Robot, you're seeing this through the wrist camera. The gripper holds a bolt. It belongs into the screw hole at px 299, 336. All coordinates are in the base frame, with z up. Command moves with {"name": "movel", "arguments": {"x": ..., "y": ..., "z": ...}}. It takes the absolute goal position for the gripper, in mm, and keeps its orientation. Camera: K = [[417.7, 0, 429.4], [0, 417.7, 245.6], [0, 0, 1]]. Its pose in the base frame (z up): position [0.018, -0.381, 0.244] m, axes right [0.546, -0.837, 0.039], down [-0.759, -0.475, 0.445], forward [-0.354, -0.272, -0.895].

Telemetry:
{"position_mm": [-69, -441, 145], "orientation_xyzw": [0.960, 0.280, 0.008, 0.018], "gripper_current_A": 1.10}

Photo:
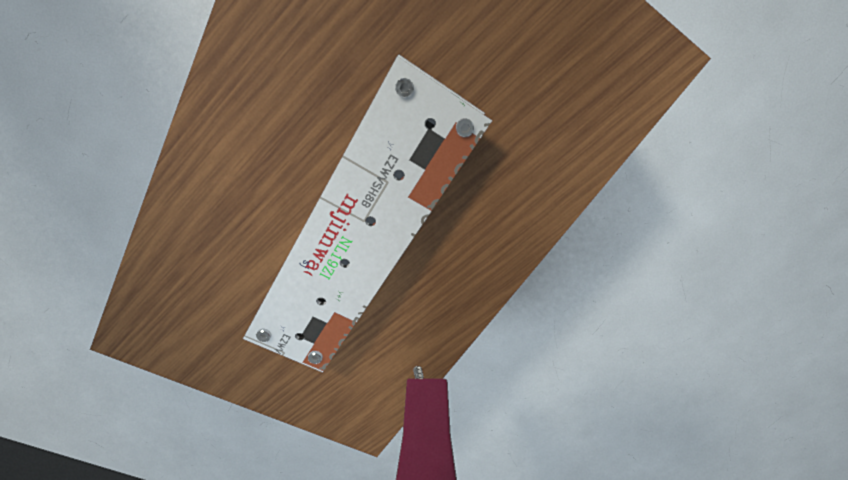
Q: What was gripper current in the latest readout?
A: 1.10 A

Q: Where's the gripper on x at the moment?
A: -69

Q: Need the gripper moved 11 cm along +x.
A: {"name": "movel", "arguments": {"x": 41, "y": -441, "z": 145}}
